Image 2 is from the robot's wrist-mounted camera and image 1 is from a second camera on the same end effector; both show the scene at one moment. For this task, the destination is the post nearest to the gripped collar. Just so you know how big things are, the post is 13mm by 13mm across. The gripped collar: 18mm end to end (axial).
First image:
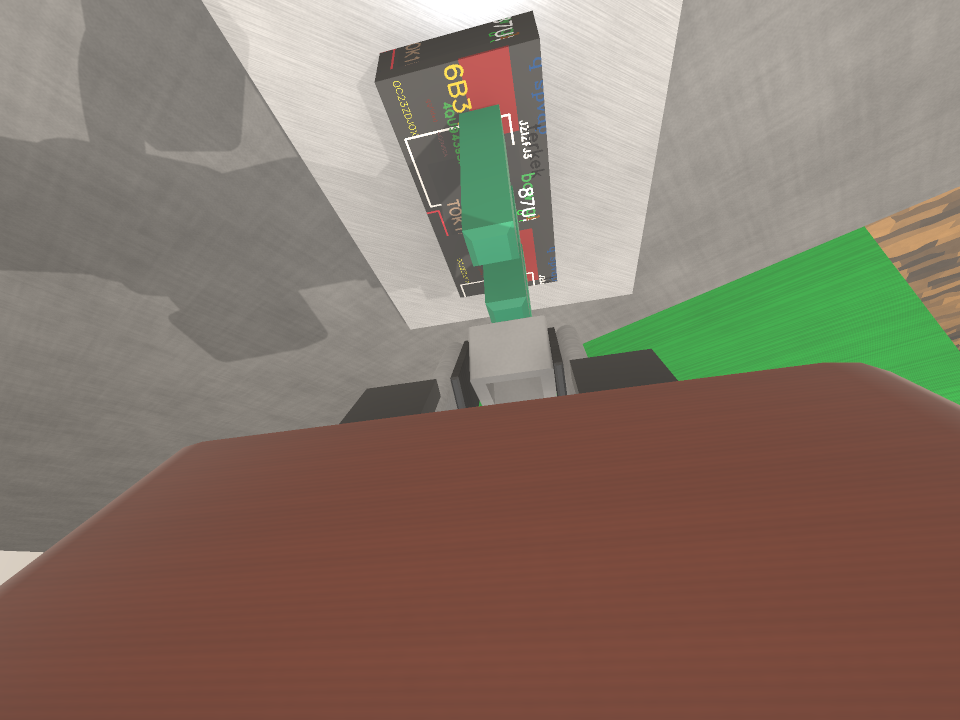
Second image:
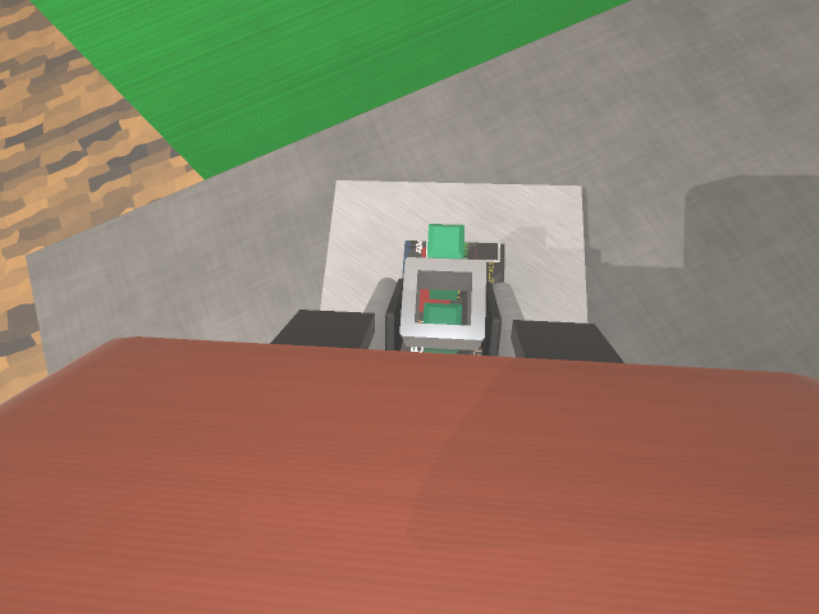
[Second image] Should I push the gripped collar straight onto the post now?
Yes. It's lined up and straight, so slide it straight on.
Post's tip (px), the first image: [509, 317]
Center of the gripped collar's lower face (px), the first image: [511, 341]
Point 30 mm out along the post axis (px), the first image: [517, 401]
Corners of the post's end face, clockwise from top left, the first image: [493, 311], [521, 306], [524, 323], [497, 327]
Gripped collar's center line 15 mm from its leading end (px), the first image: [515, 384]
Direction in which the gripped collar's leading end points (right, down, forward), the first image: [-0.04, -0.86, 0.51]
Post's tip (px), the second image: [442, 320]
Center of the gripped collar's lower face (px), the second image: [443, 313]
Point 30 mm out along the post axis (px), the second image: [443, 294]
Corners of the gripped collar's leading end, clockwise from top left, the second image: [409, 277], [480, 280], [478, 350], [404, 346]
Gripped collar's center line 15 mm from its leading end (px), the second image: [443, 299]
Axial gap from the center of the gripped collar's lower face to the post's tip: 9.1 mm
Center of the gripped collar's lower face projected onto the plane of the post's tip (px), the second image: [442, 319]
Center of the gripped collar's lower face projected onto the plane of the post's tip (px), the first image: [509, 317]
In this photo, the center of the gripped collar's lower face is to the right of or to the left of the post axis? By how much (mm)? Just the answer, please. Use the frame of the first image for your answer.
Left, 0.1 mm
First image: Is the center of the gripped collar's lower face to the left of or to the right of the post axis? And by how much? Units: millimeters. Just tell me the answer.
Left, 0.1 mm
